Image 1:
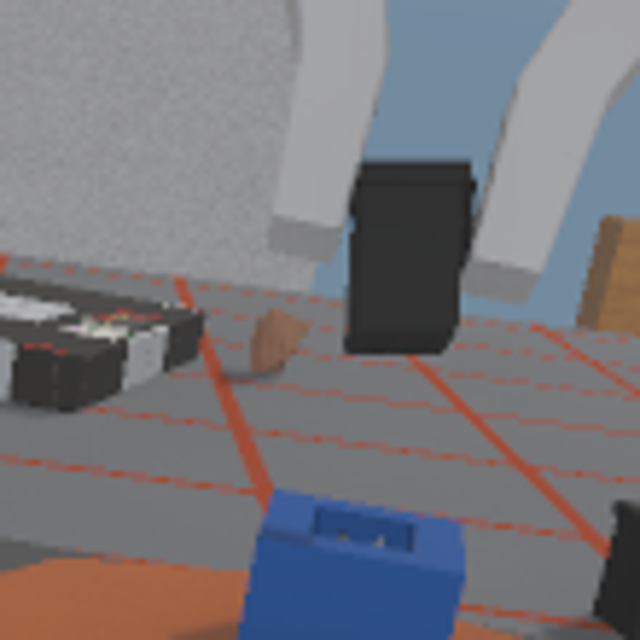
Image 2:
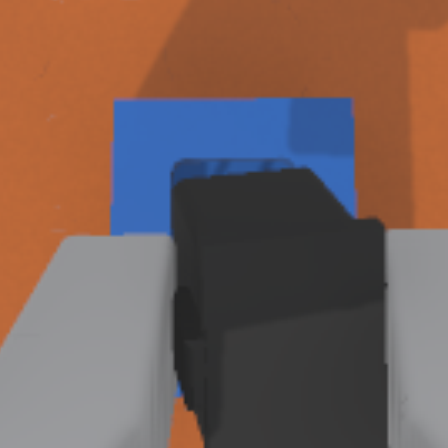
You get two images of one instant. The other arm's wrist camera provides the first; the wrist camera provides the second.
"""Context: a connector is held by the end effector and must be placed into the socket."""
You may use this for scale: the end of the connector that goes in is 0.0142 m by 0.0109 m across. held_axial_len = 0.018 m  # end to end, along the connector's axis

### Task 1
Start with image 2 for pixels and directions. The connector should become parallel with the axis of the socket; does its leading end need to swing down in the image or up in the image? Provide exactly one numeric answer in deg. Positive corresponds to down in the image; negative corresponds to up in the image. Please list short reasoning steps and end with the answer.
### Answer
Leading end at (247, 266)
10 mm back along its center line: (274, 317)
If it were straight, that would be at (252, 270)
The difference has a component of 47.8 px down in the image
At about 15.9 px/mm, that's 47.8 / 15.9 = 3.0 mm
Its rear end leans asin(3.0 / 10) = 17° that way, so its leading end points up in the image
Final answer: 17
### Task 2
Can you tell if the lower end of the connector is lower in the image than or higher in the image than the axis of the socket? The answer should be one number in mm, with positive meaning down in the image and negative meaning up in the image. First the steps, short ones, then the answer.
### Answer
Leading end at (247, 266), socket at (234, 242)
Gap along the axis ≈ 20.4 mm
Pushed straight in, it lands at (240, 261)
Its miss has a component of 19.3 px down in the image
Scale that way ≈ 11.77 px/mm
Offset = 19.3 / 11.77 = 1.6 mm
Final answer: 1.6
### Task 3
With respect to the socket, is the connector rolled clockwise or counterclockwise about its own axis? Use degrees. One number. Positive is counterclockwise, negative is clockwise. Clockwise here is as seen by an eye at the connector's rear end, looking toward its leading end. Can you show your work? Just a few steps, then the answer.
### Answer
Across its leading end, its midline runs from (174, 274) to (318, 258)
Matched to the socket, that would run from (174, 270) to (318, 263)
So it's rolled about 4° counterclockwise
Final answer: 4
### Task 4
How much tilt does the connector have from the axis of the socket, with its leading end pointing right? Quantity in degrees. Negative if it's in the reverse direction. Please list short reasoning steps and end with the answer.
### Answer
Leading end at (247, 266)
10 mm back along its center line: (274, 317)
If it were straight, that would be at (252, 270)
The difference has a component of 23.0 px right
At about 14.99 px/mm, that's 23.0 / 14.99 = 1.5 mm
Its rear end leans asin(1.5 / 10) = 9° that way, so its leading end points left
Final answer: -9
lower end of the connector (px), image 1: (398, 344)
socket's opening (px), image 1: (364, 528)
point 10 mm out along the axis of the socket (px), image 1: (383, 441)
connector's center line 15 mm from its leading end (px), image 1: (406, 204)
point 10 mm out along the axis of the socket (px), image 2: (236, 243)
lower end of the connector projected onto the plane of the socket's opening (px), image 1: (359, 524)
